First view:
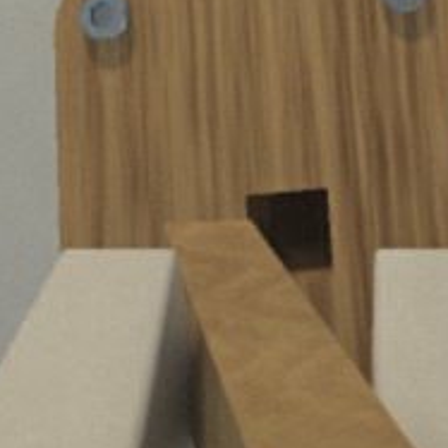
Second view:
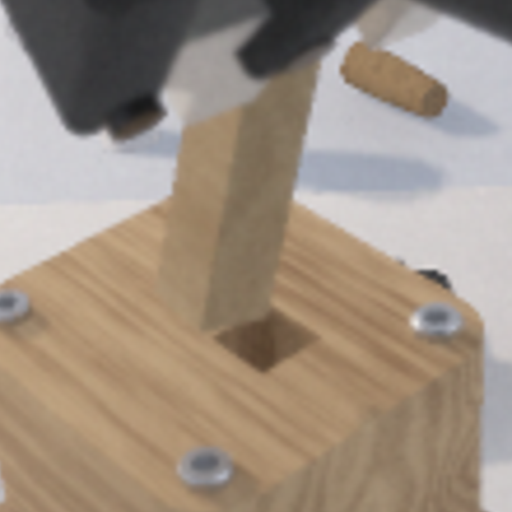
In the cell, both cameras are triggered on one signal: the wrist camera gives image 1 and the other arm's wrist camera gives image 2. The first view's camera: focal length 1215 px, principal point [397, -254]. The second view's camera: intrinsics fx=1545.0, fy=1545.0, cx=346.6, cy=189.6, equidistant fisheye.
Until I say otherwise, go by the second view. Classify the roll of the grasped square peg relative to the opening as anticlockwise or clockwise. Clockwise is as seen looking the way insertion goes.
clockwise
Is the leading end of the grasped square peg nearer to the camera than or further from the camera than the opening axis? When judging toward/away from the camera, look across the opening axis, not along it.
nearer
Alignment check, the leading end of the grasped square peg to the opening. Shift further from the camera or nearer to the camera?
further
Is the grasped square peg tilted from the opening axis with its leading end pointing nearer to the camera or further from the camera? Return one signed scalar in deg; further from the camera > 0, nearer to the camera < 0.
-5
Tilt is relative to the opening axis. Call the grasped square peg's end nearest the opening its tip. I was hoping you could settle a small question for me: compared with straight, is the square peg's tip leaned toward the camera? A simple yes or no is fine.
Yes
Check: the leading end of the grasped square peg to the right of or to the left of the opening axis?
left
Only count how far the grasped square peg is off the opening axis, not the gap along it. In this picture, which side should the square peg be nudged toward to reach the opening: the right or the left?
It should be nudged toward the right.
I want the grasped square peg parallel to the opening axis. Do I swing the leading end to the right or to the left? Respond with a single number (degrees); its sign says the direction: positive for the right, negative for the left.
15
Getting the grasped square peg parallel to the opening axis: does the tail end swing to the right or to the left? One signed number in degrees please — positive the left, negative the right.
15
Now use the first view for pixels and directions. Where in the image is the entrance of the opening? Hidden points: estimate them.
[289, 235]
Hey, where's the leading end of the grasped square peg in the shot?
[205, 267]
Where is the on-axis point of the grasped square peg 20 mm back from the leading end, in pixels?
[233, 329]
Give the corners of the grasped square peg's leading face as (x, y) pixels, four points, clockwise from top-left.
[162, 223], [250, 219], [247, 311], [159, 316]
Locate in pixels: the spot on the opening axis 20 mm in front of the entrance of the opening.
[267, 273]
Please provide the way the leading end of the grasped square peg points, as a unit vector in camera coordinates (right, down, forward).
[-0.26, 0.17, 0.95]
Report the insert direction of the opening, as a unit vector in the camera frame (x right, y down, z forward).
[0.00, 0.23, 0.97]
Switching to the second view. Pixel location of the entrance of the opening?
[266, 337]
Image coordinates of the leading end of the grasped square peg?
[210, 304]
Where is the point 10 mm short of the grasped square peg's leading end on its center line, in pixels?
[227, 216]
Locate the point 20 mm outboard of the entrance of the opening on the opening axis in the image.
[251, 177]
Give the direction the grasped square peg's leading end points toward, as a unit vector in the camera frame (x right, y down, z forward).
[-0.20, 0.88, 0.44]
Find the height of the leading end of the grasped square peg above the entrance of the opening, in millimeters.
8.8
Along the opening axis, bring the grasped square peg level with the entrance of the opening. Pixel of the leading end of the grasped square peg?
[219, 372]
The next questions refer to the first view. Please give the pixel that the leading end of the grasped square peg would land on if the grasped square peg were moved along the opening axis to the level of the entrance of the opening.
[219, 250]
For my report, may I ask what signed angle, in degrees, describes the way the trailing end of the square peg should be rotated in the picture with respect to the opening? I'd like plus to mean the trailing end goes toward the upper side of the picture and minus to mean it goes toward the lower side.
+3°
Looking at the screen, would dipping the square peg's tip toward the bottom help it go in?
Yes
